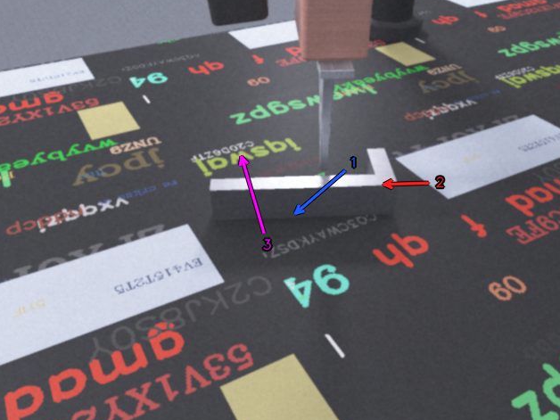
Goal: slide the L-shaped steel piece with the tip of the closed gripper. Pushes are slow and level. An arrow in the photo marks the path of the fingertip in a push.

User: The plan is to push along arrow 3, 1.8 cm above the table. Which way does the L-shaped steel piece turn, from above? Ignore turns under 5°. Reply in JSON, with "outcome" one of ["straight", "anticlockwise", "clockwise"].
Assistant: {"outcome": "clockwise"}
